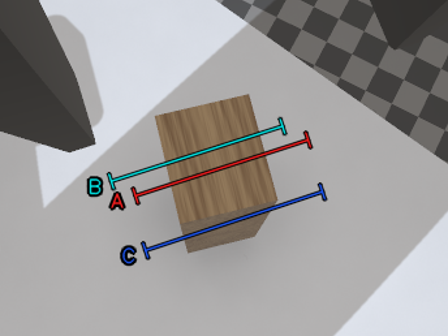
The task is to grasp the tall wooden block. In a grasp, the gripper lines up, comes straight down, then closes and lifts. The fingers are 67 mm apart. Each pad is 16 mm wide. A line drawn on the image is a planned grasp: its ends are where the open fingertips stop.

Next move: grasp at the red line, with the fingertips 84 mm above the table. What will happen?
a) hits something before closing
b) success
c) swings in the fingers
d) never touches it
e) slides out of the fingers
b
